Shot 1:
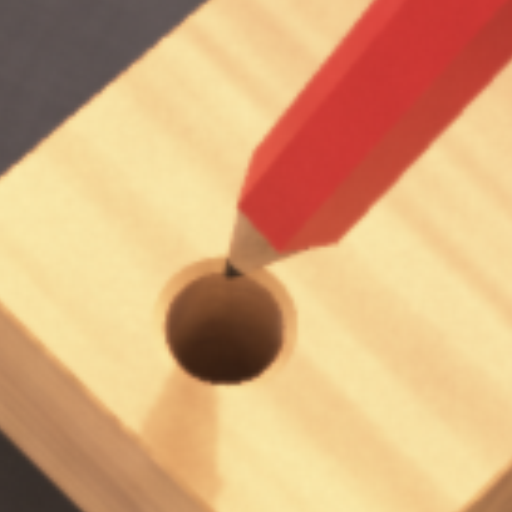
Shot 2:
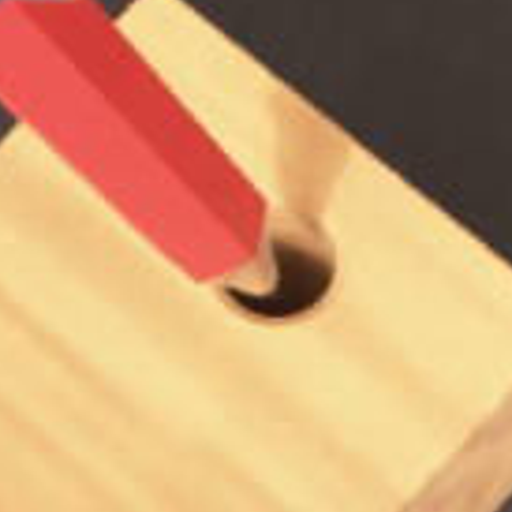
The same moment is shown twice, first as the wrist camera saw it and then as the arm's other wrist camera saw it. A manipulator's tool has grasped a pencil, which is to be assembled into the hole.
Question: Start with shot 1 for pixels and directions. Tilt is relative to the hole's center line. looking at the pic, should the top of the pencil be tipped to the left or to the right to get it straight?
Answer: left
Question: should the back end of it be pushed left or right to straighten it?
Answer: left
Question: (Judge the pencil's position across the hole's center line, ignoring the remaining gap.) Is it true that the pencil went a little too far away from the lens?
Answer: Yes
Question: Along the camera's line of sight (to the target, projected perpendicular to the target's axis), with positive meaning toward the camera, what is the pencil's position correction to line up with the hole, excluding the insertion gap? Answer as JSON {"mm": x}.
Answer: {"mm": 4}
